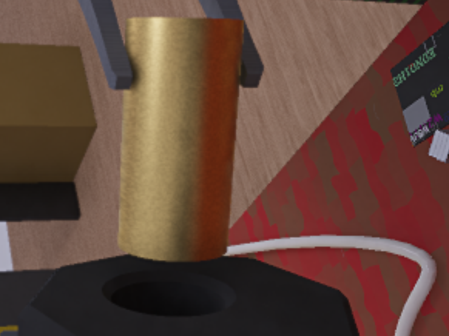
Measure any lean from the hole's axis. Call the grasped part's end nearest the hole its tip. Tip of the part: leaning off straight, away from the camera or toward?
Toward
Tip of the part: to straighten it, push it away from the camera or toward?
Away
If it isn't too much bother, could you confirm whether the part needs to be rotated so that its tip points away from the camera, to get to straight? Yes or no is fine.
Yes
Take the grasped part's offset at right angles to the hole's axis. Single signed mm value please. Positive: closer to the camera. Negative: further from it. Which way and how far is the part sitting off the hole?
-8
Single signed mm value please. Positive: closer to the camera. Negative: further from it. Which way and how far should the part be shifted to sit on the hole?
8
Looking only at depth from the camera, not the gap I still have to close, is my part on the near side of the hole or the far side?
It's on the far side.
